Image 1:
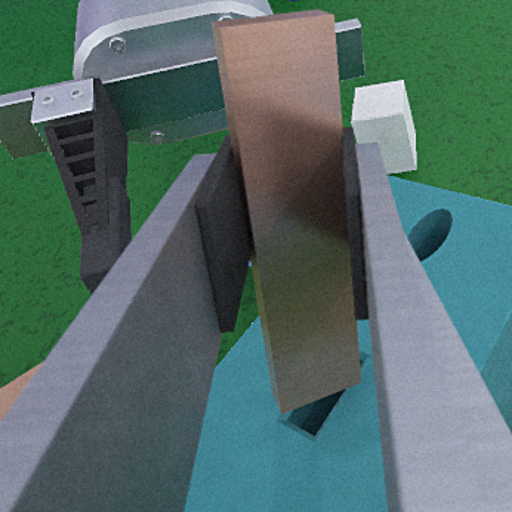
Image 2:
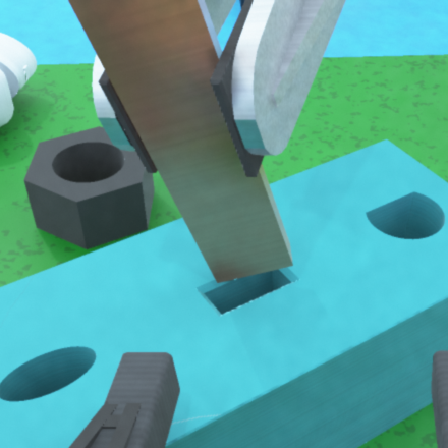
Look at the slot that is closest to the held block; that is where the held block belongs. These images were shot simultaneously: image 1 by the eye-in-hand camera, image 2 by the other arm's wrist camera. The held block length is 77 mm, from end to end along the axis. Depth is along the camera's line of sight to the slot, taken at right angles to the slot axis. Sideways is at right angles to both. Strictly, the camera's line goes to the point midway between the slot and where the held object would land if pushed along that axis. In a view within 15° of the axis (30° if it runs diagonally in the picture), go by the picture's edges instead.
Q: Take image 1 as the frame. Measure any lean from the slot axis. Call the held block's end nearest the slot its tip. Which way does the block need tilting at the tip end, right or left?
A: Right

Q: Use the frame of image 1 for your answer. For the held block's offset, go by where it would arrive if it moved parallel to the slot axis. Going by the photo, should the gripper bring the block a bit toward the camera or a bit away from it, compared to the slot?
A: A bit away from the camera, 2.1 mm.

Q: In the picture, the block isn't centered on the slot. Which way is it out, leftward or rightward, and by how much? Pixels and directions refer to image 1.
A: Leftward, 1.5 mm

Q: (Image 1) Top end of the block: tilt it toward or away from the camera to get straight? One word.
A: toward

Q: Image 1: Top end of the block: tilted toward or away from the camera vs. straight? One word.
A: away

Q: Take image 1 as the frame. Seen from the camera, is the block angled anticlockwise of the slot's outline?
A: No

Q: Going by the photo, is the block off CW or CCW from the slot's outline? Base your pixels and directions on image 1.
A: It's off 29° CW.

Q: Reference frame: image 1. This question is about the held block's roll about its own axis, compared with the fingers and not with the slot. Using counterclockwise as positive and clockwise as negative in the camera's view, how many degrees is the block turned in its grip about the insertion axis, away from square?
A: +22°
